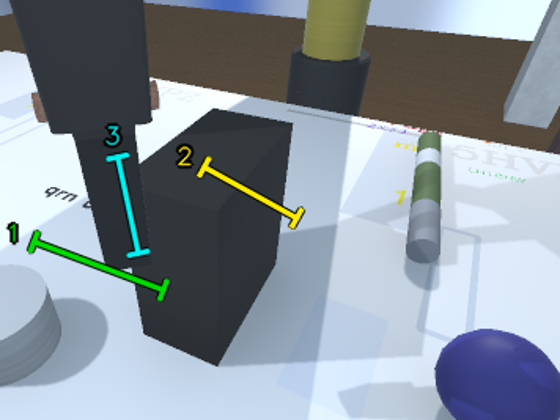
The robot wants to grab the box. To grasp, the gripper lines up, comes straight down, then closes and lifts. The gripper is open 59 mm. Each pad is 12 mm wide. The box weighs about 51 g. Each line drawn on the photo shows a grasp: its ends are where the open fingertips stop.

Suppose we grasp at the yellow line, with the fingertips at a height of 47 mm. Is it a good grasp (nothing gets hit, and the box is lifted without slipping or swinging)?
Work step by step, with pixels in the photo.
Open fingertips: (204, 167) and (296, 218)
Way in: clear.
The fingers overlap it by 33 mm from their tips.
Width at the pads: 41 mm
Once gripped, the pads press on it about 10° from head-on.
Weight: about 51 g
Center of mass: (215, 233), 29 mm horizontally from the middle of where it's gripped
The pads can hold that.
Answer: Yes.
